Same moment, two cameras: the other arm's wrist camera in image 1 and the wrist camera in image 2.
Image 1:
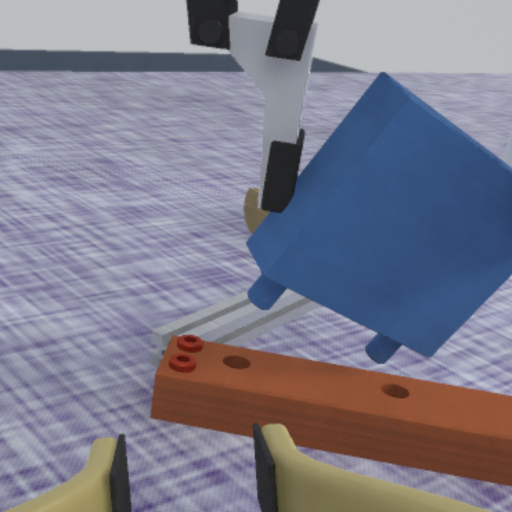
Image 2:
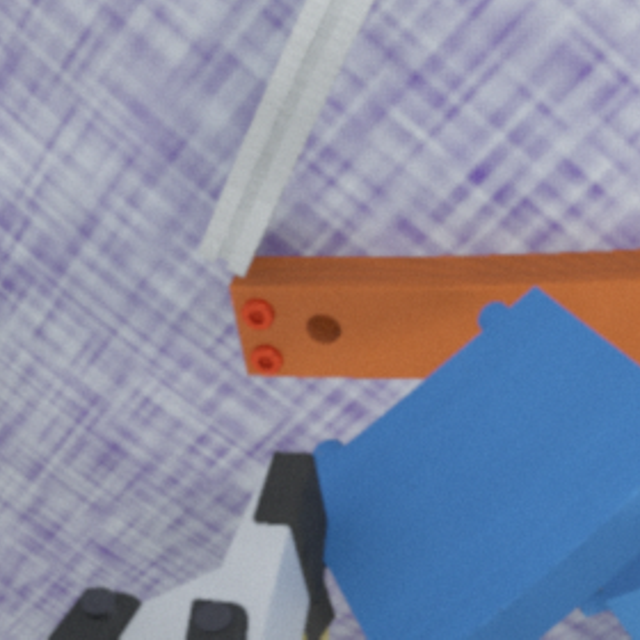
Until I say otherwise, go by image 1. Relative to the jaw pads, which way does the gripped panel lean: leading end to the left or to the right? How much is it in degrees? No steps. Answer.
left, 28 deg

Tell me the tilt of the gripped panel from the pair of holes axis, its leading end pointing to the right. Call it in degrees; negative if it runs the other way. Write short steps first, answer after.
Leading end at (318, 330)
50 mm back along its center line: (469, 160)
If it were straight, that would be at (362, 115)
The difference has a component of 115.3 px to the right
At about 4.88 px/mm, that's 115.3 / 4.88 = 23.6 mm
Its back end leans asin(23.6 / 50) = 28° that way, so its leading end points to the left
Answer: -28

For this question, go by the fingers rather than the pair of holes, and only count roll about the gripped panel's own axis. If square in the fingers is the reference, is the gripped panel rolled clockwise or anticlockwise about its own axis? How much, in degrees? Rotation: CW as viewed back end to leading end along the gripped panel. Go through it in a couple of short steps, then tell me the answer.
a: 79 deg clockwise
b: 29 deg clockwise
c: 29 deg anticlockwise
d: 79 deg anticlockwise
Across its leading end, its midline runs from (246, 297) to (381, 360)
Square in the fingers, that would run from (241, 273) to (392, 386)
So it's rolled about 29° anticlockwise
Answer: c

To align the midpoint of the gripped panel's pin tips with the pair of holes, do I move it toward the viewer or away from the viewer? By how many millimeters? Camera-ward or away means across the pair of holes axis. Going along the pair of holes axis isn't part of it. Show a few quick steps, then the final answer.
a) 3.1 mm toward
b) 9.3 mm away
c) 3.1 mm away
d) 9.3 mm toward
Image 1: leading end at (318, 330), pair of holes at (315, 376)
Image 2: leading end at (410, 383), pair of holes at (423, 329)
Let g be the gap along the axis, d the offset away from image 1's camera, and s the offset to the right in image 1
s ≈ -1.5 mm
In image 1 it looks 10.6 mm out along the axis: 0.89 g + 0.46 d = 10.6
In image 2 it looks 10.2 mm out along the axis: 0.56 g - 0.82 d - 0.08 s = 10.2
Solving: g = 13.5 mm, d = -3.1 mm
Answer: c

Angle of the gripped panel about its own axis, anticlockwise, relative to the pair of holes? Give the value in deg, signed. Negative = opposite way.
28

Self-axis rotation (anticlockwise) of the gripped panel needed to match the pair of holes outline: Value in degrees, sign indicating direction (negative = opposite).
-28

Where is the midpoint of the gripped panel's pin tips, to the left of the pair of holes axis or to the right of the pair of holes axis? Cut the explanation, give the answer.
left
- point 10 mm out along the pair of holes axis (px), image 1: (323, 340)
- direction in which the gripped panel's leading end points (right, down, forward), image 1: [-0.58, 0.71, 0.41]
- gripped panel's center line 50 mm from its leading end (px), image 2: (562, 563)
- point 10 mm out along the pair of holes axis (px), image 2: (419, 359)
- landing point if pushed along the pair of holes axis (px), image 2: (415, 341)
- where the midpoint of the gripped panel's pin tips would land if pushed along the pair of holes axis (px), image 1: (307, 380)

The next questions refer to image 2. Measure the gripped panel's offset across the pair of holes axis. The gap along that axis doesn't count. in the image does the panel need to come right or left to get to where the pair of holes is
right

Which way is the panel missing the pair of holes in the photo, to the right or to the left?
It's missing it to the left.
